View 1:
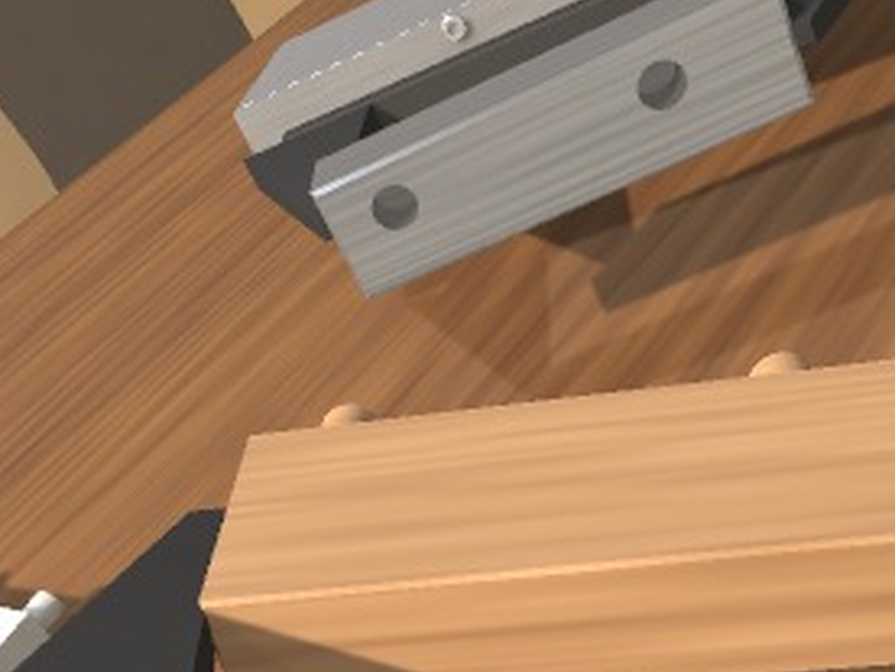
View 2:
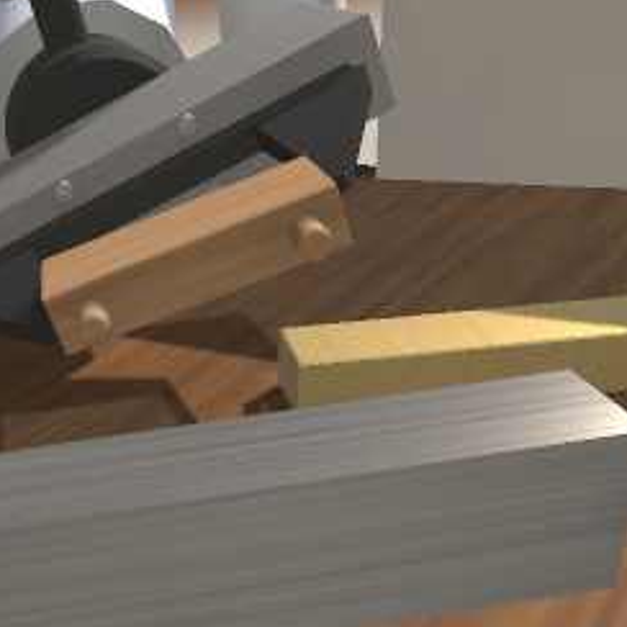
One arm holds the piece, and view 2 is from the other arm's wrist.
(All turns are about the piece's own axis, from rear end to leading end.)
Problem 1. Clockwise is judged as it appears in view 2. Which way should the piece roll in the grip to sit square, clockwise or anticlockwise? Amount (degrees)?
anticlockwise, 5°
